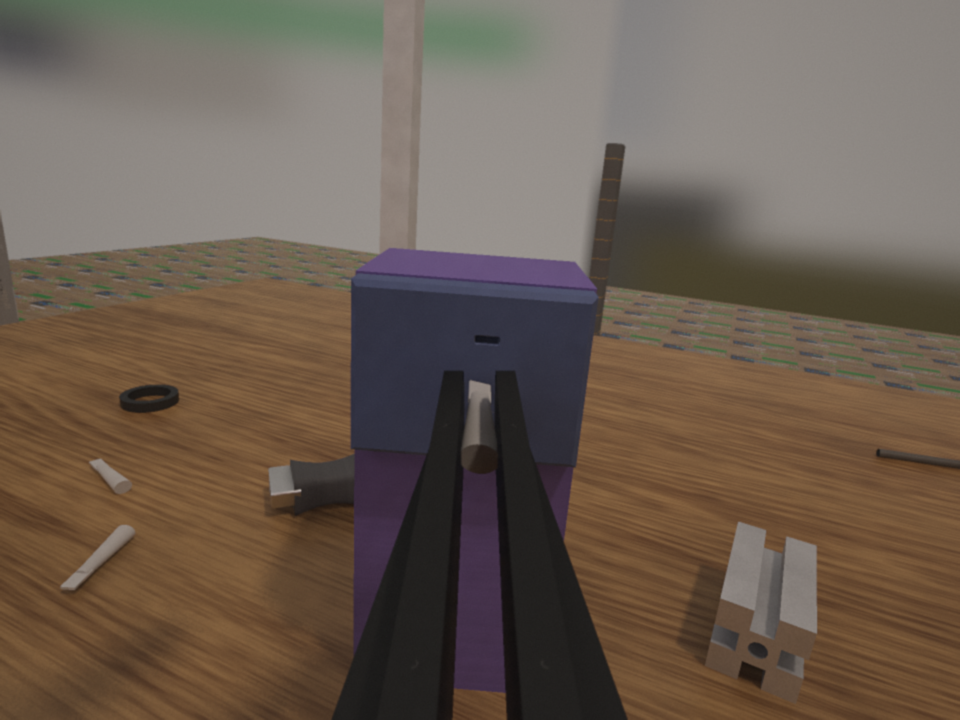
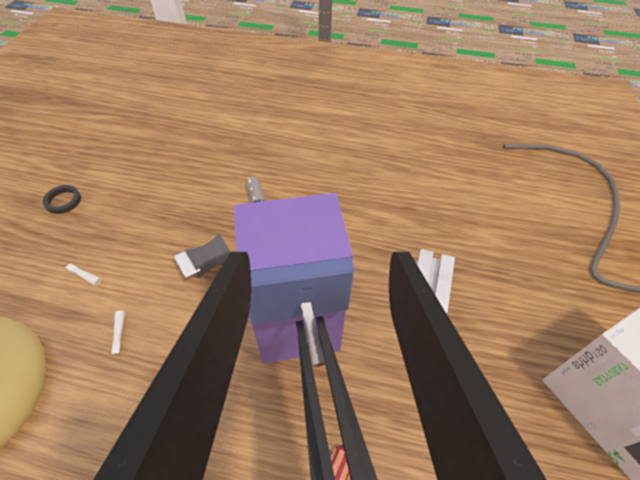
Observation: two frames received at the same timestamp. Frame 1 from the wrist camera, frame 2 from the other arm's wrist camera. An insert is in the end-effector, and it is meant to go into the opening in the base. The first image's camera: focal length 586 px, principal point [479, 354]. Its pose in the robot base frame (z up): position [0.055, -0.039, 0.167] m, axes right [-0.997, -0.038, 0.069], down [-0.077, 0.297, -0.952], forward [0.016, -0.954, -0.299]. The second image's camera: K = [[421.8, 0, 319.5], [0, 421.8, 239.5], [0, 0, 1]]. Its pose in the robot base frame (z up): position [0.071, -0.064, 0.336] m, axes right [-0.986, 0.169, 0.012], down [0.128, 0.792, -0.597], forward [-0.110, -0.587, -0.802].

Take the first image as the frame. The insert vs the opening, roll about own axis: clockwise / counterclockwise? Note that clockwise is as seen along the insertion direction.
clockwise
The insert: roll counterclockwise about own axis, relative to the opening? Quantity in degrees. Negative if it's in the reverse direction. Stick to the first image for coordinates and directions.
-10.6
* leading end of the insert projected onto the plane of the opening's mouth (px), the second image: [305, 299]
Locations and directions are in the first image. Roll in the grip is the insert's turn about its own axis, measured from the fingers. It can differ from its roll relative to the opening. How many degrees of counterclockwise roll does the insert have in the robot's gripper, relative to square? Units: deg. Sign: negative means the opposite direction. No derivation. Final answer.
-14.5
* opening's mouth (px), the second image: [306, 289]
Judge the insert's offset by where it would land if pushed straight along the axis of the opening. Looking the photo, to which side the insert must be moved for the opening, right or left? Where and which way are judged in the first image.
Right
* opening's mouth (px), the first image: [487, 340]
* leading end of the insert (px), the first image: [479, 384]
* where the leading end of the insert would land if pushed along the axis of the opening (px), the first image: [479, 381]
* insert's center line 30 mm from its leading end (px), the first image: [479, 441]
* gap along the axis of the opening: 3 mm
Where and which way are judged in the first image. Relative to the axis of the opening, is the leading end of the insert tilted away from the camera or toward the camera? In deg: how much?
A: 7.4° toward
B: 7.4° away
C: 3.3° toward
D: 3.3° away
C
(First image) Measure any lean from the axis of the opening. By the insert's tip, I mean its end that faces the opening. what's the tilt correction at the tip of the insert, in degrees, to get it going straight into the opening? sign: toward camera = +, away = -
-3.3°
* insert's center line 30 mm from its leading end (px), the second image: [316, 352]
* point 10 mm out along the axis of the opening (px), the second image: [309, 305]
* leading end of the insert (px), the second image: [305, 303]
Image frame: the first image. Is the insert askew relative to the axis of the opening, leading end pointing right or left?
left
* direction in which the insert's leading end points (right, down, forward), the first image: [0.00, -0.36, 0.93]
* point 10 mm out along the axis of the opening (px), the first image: [485, 351]
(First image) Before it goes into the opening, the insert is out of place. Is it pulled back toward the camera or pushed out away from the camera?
Pushed out
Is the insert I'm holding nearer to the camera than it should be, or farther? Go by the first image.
It's farther than it should be.
